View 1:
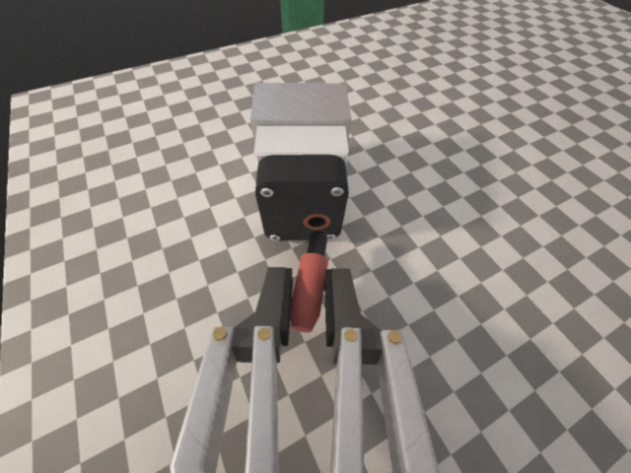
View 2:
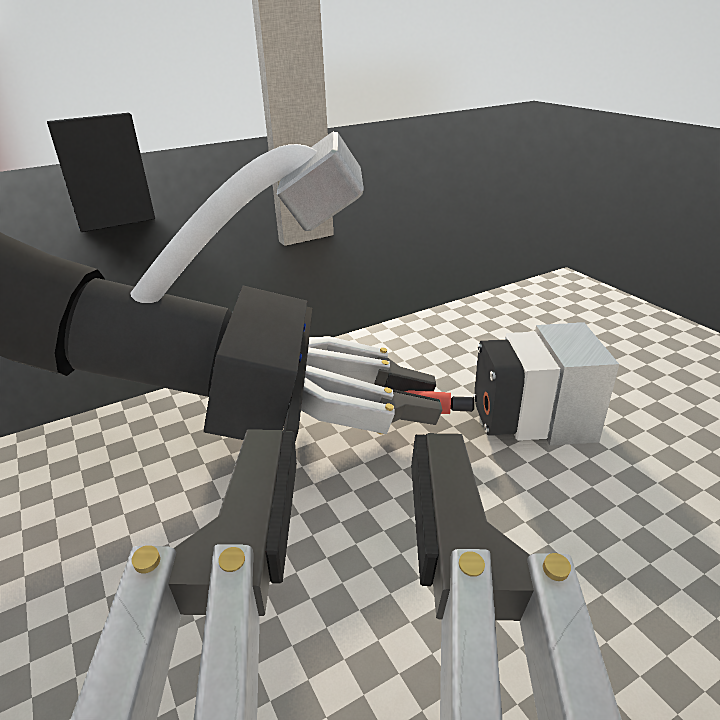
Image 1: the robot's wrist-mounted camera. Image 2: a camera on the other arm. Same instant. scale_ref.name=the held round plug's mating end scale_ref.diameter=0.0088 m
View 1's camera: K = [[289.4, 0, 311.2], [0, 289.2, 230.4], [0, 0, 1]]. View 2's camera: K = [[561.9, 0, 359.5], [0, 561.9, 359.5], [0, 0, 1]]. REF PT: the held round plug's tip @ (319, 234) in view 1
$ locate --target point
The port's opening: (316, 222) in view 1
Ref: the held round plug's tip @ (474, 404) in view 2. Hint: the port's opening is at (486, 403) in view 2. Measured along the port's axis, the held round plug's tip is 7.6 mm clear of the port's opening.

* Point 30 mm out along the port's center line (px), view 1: (319, 277)
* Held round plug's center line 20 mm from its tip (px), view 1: (312, 271)
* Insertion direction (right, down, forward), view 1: [-0.03, -0.85, 0.53]
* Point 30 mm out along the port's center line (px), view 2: (436, 406)
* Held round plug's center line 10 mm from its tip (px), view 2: (457, 403)
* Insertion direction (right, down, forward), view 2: [1.00, -0.06, 0.03]
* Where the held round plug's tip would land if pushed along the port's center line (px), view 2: (486, 403)
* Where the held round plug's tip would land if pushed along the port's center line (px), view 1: (318, 221)
